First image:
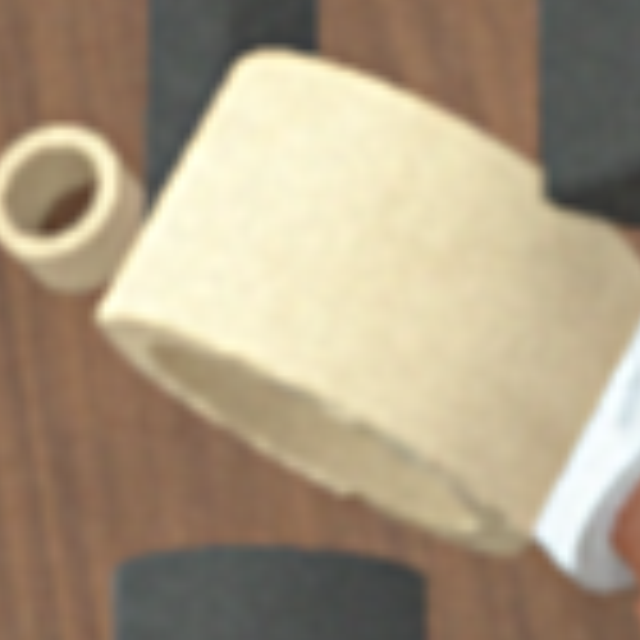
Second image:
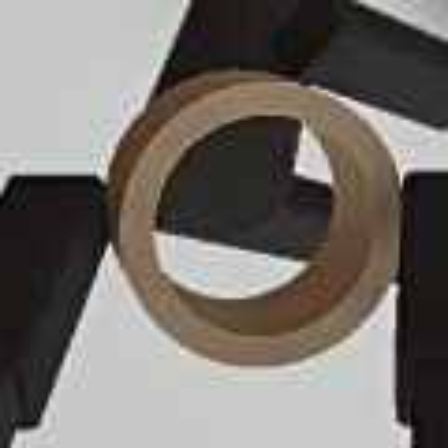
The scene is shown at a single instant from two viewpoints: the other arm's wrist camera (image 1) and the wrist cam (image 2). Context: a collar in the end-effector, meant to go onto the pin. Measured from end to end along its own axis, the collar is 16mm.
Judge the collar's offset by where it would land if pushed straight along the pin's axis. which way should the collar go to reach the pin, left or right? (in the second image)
left

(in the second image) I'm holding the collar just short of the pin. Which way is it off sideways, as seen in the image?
Right.

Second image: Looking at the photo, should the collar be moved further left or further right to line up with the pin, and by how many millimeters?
Further left, 3.5 mm

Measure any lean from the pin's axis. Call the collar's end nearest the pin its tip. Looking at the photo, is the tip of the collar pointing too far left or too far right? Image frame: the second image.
It's pointing too far left.

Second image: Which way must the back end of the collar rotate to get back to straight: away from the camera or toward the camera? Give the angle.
Away from the camera, 25°
